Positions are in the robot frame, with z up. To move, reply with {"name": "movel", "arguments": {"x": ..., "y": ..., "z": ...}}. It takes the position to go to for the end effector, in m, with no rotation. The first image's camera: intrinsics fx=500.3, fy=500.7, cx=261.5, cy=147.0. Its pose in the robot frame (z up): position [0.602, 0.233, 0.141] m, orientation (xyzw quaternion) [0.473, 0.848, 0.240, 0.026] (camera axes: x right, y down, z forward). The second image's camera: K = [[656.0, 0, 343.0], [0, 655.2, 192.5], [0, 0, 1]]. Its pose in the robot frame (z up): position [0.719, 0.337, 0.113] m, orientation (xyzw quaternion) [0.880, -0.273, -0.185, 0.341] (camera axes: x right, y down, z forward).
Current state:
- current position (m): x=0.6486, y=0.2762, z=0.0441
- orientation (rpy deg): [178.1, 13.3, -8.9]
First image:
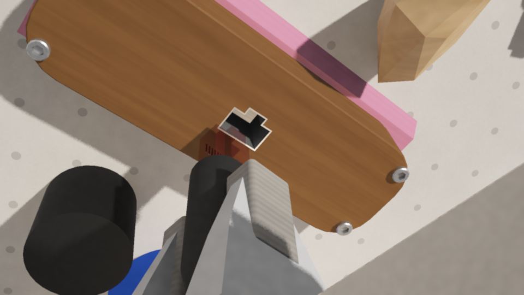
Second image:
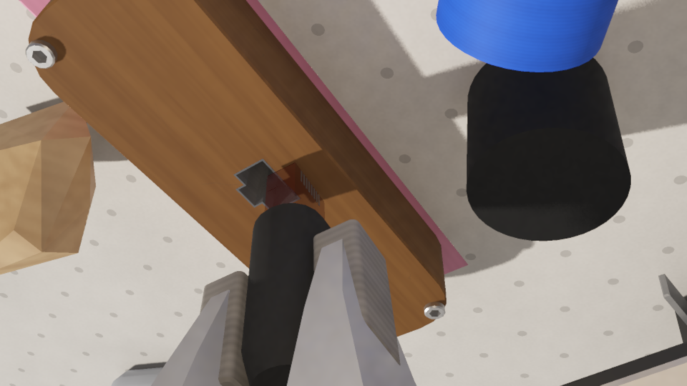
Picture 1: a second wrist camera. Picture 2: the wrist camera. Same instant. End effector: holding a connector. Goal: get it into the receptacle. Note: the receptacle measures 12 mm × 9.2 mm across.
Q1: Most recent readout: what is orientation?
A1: [178.1, 13.3, -8.9]

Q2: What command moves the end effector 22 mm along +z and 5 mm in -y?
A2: {"name": "movel", "arguments": {"x": 0.6486, "y": 0.2712, "z": 0.0661}}
